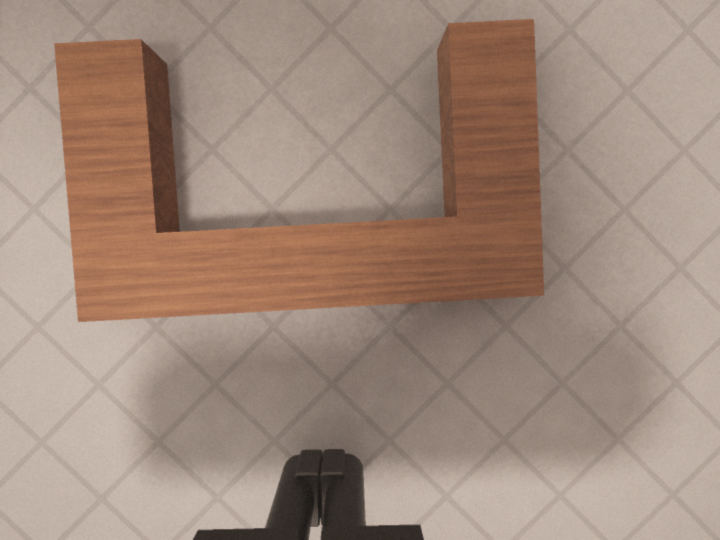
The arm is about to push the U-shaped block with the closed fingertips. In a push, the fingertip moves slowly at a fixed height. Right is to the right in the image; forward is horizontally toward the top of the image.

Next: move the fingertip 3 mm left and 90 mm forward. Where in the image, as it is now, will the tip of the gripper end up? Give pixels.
(310, 167)

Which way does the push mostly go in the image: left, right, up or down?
up

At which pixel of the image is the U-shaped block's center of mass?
(309, 208)

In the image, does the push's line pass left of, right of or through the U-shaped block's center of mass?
Through it

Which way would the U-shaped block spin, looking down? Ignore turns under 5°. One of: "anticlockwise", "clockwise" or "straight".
straight
